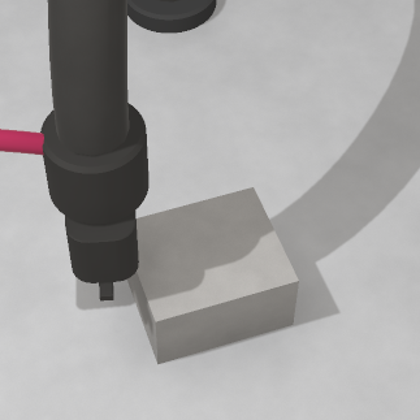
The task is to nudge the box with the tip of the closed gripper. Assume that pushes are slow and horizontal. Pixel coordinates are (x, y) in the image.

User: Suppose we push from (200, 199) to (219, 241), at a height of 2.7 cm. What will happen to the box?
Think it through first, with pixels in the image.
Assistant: In the image, it goes mostly down.
The center of mass is at (206, 274).
The push's line passes right of the center of mass.
Pushing down, right of the center of mass, turns it clockwise.
Answer: It slides, and turns clockwise by about 15° (seen from above).
